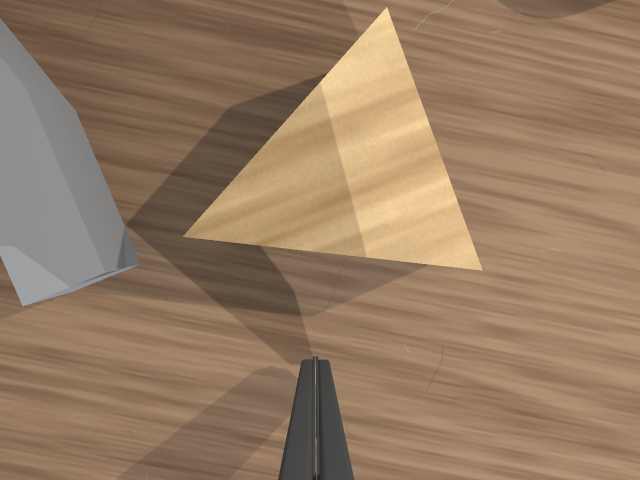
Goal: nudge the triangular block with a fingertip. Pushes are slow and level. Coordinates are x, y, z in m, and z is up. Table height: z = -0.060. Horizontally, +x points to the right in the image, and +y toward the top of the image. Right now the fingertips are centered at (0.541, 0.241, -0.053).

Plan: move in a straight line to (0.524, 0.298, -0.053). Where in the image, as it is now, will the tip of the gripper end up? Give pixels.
(258, 190)

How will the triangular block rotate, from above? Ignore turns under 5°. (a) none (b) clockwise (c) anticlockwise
b

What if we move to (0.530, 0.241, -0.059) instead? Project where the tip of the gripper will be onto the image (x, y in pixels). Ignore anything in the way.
(282, 366)

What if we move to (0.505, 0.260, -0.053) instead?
(198, 312)
